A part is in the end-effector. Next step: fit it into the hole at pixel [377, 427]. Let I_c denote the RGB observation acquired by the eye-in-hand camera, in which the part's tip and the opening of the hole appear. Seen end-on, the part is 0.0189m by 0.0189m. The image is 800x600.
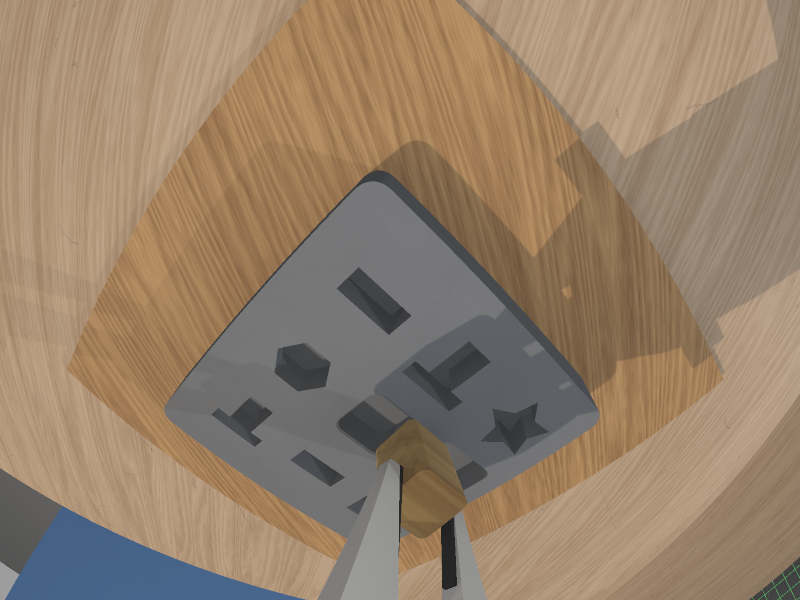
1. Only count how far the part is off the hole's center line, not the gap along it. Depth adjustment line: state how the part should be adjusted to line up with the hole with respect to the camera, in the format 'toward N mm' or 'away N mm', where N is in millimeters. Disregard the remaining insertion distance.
toward 6.7 mm

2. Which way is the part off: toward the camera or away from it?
Away from the camera, 6.7 mm.

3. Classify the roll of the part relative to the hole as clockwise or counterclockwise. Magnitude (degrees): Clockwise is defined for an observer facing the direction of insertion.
0 degrees

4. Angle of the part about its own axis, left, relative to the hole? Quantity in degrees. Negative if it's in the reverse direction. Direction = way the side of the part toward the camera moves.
0

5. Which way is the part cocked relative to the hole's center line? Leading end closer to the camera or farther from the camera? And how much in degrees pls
farther, 17 degrees

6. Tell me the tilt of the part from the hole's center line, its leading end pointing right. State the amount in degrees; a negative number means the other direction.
-6

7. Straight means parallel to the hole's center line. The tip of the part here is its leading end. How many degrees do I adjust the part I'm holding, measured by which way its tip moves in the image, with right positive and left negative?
6°
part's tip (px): (411, 451)
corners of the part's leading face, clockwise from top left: (372, 452), (412, 416), (450, 448), (411, 483)
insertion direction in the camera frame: [0.05, -0.45, 0.89]
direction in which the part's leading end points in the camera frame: [-0.07, -0.18, 0.98]
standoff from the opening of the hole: 3.7 mm
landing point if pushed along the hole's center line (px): (411, 443)
